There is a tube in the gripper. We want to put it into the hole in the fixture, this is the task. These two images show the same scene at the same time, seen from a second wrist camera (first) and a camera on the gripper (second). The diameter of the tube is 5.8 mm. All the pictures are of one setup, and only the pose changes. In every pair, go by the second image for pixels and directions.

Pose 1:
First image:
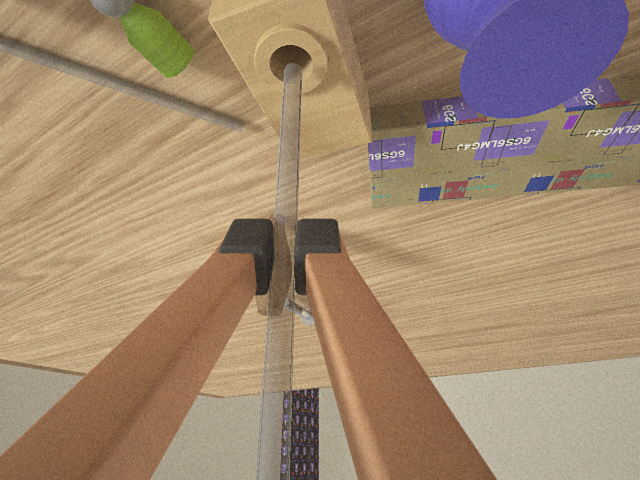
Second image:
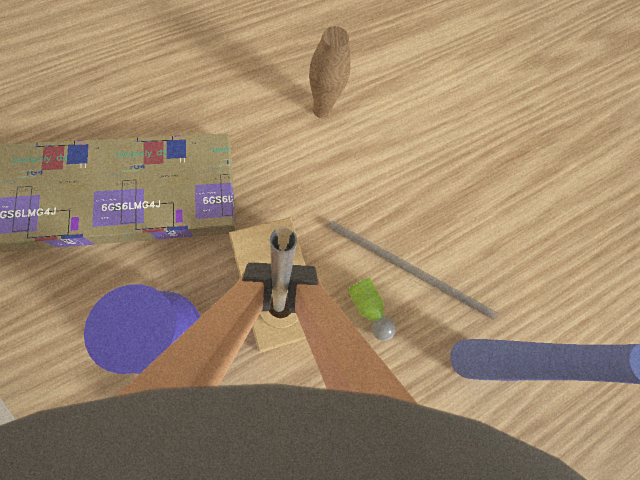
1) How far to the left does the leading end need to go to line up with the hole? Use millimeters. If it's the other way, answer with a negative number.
-1.0
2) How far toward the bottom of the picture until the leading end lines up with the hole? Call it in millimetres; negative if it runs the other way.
-1.4
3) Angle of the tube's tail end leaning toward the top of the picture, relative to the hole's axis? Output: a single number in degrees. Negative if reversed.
0
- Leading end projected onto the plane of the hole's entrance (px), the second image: (278, 307)
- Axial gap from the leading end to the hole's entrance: 5.0 mm

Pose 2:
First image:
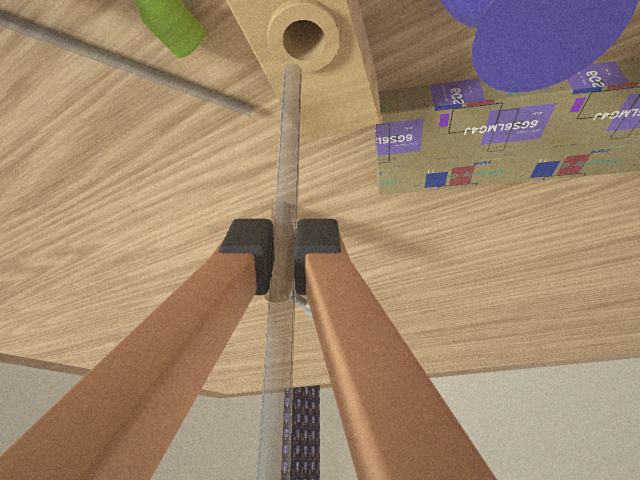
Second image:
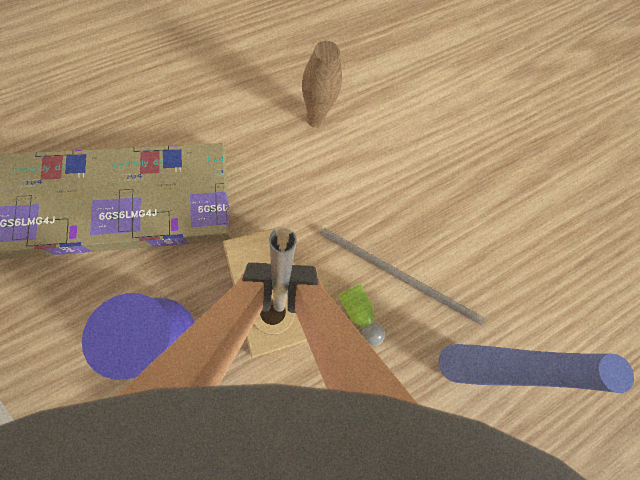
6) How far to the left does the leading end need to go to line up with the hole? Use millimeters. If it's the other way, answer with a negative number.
+3.3
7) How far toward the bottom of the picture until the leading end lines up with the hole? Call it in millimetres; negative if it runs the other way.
+1.6
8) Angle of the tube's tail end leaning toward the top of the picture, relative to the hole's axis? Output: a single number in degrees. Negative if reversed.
0
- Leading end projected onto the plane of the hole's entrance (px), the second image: (279, 308)
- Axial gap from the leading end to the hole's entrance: 13.3 mm

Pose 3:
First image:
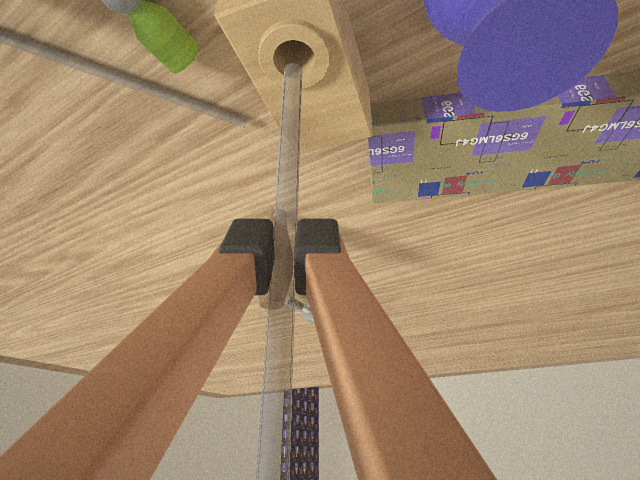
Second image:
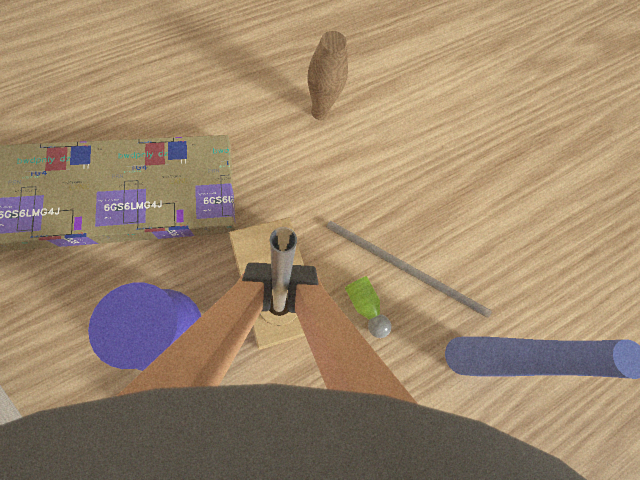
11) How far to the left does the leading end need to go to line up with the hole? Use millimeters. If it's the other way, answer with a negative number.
-0.3
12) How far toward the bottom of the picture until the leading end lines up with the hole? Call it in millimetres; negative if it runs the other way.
-3.1
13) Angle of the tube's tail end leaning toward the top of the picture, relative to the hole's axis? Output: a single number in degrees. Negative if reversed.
0
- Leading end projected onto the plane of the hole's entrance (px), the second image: (278, 308)
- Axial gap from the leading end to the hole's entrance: 10.2 mm

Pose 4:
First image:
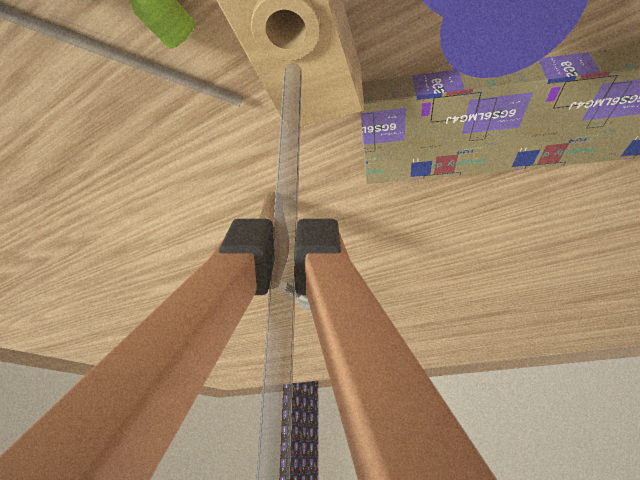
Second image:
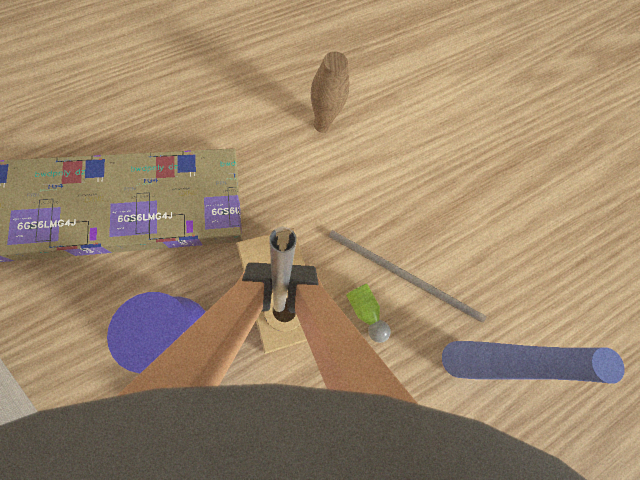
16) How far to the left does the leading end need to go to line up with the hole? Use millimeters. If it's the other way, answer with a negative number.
-3.4
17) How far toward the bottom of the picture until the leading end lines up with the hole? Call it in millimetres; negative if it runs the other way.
-0.7
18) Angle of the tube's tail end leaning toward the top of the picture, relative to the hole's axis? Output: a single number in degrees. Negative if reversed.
0
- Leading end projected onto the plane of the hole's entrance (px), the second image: (278, 310)
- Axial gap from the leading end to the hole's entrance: 23.5 mm

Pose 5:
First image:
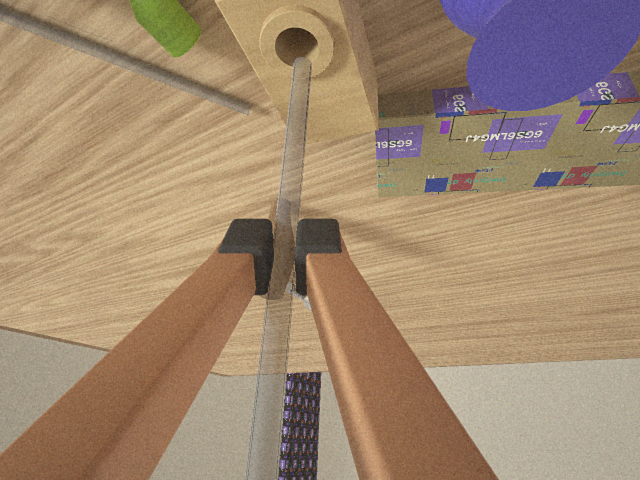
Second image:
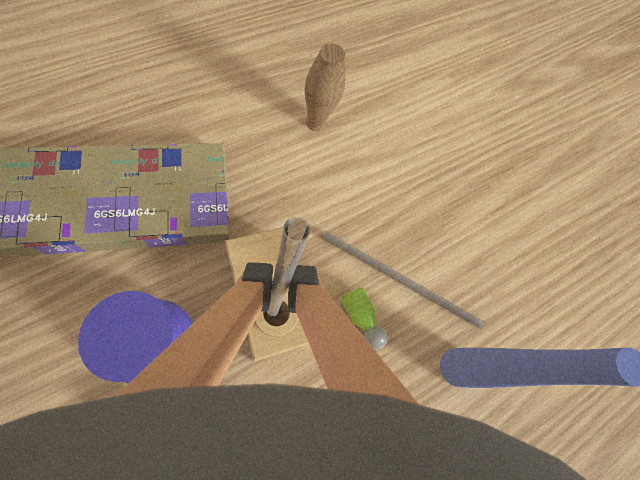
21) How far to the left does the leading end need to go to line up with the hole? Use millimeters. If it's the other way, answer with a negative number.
-2.5
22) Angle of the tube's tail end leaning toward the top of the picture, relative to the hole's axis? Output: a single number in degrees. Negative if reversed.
0
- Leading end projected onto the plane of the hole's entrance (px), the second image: (272, 312)
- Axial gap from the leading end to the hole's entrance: 7.9 mm
